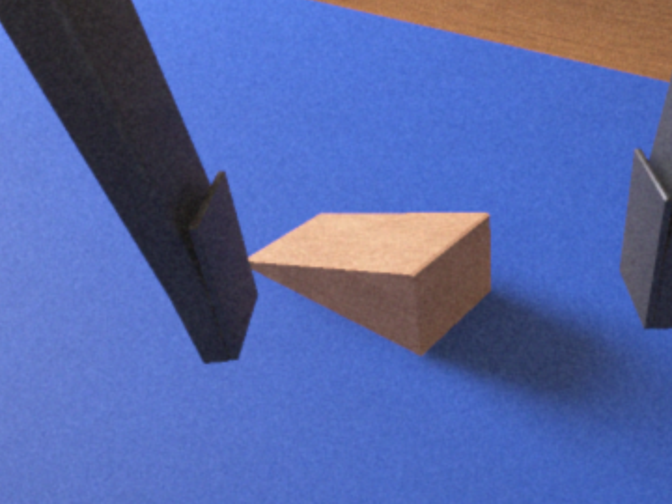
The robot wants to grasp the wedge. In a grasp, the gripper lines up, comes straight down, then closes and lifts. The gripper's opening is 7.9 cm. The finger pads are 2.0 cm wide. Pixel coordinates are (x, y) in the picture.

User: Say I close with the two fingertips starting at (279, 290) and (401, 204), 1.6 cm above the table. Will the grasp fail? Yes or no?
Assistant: No
